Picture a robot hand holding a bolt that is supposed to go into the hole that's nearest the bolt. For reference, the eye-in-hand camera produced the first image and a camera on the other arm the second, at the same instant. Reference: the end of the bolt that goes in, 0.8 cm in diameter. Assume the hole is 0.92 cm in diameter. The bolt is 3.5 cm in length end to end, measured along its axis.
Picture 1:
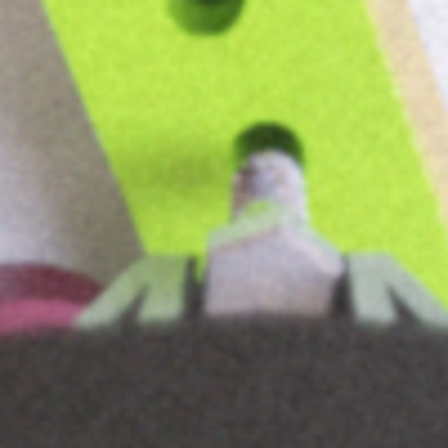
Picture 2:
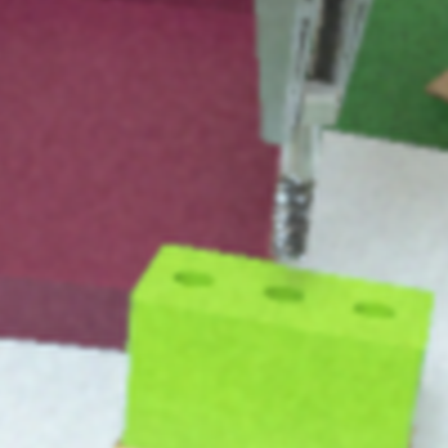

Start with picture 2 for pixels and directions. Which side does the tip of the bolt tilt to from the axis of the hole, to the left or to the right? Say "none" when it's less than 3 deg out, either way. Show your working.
Tip at (287, 252)
30 mm back along its center line: (305, 111)
If it were straight, that would be at (306, 111)
The difference has a component of 1.1 px to the left
At about 4.97 px/mm, that's 1.1 / 4.97 = 0.2 mm
Its tail end leans asin(0.2 / 30) = 0° that way
Answer: none
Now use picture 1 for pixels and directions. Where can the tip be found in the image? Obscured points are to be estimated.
(267, 185)
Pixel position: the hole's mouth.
(267, 158)
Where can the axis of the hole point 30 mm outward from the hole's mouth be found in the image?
(266, 243)
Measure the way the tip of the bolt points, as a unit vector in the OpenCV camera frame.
[-0.01, -0.29, 0.96]
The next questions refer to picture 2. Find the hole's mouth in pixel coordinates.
(283, 294)
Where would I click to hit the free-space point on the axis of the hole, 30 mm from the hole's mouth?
(302, 158)
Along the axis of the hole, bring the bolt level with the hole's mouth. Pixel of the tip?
(282, 294)
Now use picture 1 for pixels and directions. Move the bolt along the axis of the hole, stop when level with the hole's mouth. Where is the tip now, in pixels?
(267, 161)
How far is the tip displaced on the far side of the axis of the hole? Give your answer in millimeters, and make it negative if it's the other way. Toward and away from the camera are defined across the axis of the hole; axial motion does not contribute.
0.3
